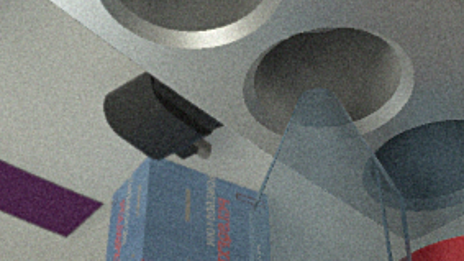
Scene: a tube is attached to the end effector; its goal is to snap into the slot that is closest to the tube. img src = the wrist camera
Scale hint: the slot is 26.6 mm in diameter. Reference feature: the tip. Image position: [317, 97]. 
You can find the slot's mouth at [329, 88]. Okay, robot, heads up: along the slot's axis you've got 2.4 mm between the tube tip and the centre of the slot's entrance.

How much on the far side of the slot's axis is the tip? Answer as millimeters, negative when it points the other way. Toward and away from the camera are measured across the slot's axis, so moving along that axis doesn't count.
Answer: -0.7
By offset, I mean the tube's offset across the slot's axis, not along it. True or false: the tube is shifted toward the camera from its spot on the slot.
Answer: True
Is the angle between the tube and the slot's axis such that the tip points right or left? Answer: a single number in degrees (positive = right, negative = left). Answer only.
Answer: 1.1
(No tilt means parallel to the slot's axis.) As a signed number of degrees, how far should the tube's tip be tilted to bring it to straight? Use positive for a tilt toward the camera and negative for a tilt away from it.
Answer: -9.9°
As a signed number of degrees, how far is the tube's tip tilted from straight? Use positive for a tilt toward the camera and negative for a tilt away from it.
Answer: +9.9°
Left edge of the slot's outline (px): [254, 97]
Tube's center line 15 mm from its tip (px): [323, 172]
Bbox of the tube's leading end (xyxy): [299, 88, 335, 106]
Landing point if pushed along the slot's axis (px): [316, 87]
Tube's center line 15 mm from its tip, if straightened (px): [324, 164]
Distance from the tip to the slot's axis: 2.4 mm
